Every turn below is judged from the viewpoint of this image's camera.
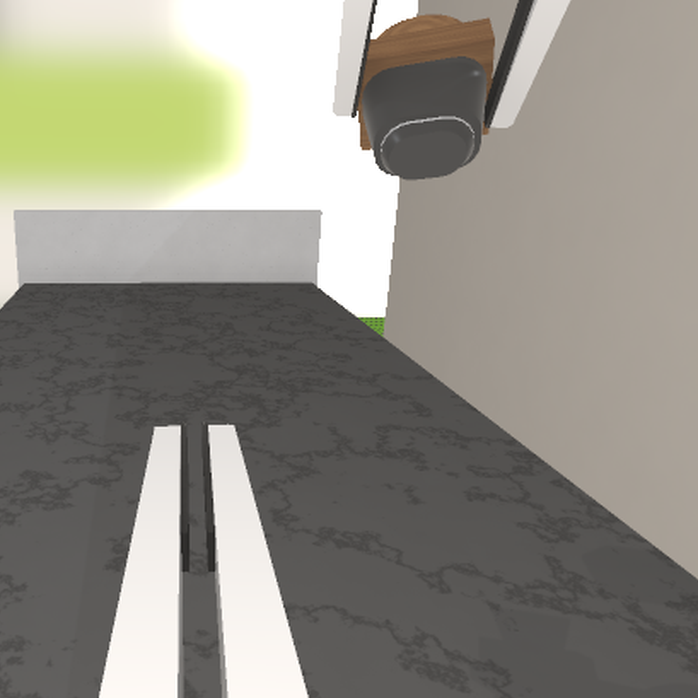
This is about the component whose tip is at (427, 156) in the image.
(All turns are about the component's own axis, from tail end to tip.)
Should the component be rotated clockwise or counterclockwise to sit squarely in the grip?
clockwise
